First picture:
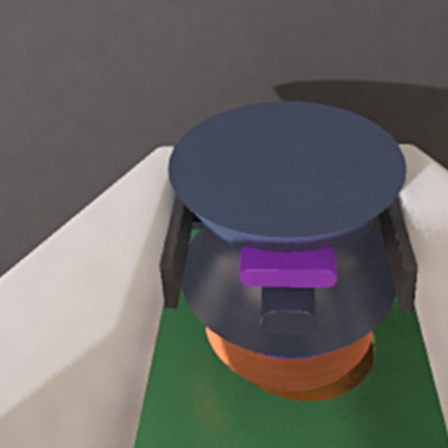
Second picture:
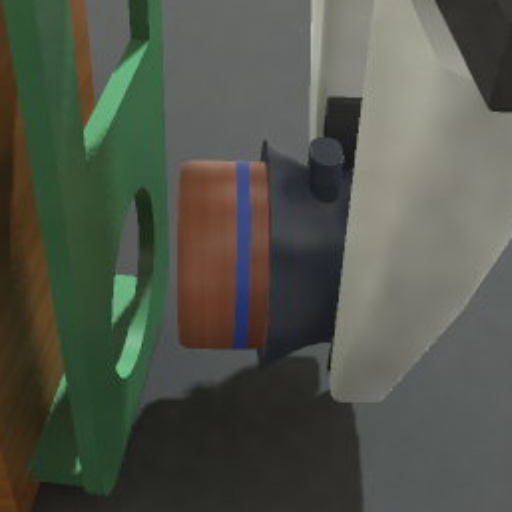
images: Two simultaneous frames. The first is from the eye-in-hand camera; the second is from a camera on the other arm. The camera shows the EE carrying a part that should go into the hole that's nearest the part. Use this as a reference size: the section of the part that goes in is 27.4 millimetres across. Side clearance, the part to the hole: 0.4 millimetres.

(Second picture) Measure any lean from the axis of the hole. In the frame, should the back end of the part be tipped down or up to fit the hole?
down
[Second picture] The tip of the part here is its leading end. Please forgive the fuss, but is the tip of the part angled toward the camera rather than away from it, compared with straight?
Yes
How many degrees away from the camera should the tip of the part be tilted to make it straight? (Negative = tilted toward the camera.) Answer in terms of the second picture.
6°
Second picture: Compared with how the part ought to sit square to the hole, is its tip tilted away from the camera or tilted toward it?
Toward it
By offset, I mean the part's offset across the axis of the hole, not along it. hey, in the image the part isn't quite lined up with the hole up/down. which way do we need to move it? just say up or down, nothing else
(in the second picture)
down
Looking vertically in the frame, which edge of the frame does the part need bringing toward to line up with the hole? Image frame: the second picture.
The bottom edge
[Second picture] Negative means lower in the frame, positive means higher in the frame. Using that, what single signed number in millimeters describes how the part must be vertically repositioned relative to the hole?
-4.8 mm
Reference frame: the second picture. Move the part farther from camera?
Yes
